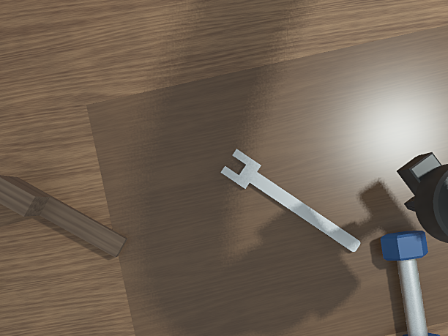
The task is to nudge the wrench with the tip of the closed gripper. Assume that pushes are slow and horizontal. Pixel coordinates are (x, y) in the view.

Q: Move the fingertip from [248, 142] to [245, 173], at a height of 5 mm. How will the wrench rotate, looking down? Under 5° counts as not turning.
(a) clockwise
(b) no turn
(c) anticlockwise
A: c
